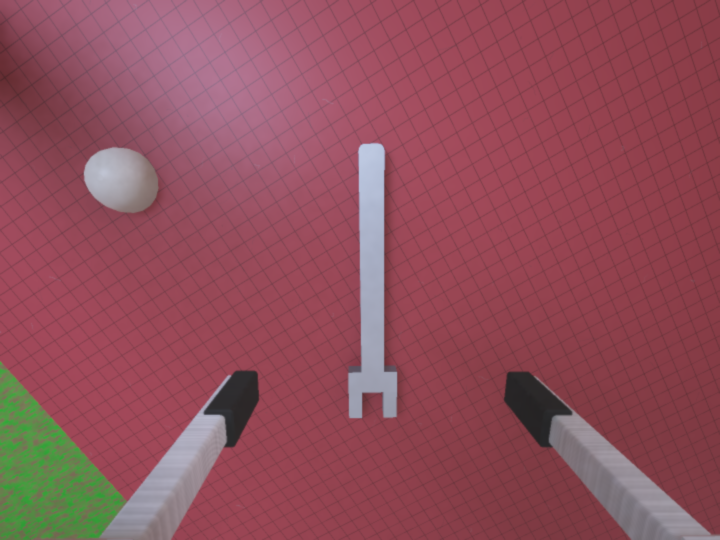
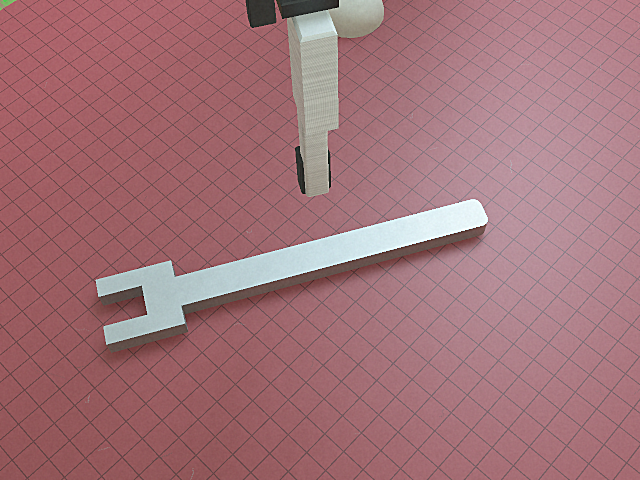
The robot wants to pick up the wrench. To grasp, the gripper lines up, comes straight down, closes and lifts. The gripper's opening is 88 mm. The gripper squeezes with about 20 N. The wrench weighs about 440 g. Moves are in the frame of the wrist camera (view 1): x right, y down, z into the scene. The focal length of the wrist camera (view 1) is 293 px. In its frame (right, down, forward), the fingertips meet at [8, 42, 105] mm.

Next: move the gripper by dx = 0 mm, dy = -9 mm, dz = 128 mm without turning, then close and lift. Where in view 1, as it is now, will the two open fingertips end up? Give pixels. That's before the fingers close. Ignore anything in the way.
[315, 310] and [425, 311]

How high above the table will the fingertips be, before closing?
20 mm

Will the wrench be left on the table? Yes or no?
Yes

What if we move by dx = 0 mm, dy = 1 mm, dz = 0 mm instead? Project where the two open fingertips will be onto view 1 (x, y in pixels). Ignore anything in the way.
[258, 388] and [504, 388]

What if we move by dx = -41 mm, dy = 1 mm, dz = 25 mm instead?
[186, 366] and [385, 367]
